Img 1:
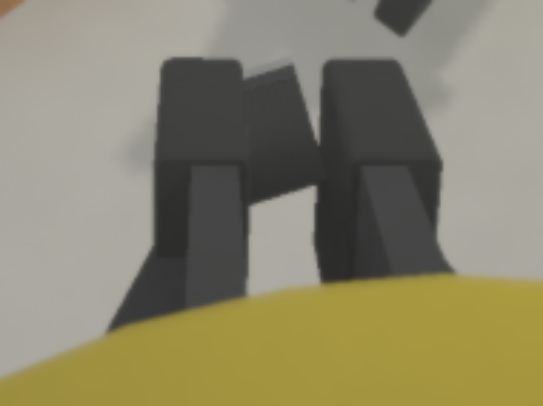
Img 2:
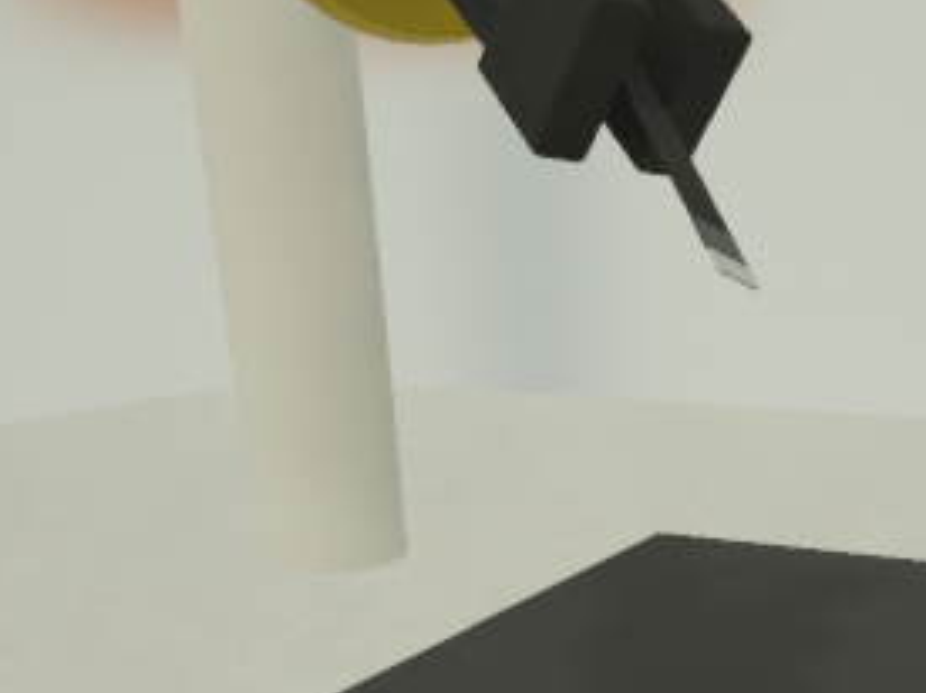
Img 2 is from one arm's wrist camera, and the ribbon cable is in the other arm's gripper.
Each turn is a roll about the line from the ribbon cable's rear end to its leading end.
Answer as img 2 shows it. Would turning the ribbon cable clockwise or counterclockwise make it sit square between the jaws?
Counterclockwise

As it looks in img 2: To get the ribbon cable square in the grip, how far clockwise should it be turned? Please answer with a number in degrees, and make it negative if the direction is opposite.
-18

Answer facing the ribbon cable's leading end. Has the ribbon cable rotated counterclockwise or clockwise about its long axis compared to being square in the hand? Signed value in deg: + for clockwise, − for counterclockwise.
18

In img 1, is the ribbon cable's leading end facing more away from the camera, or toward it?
Away

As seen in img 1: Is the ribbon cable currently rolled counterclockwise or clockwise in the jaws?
Counterclockwise
